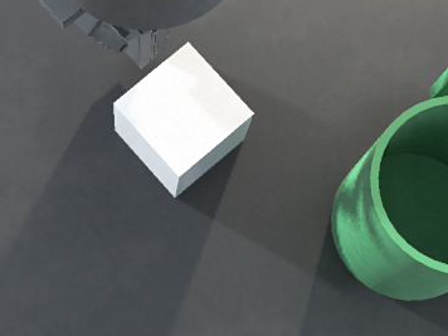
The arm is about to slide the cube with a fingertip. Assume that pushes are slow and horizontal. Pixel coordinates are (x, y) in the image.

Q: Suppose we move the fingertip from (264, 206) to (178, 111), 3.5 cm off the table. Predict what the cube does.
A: It slides along with almost no turn.
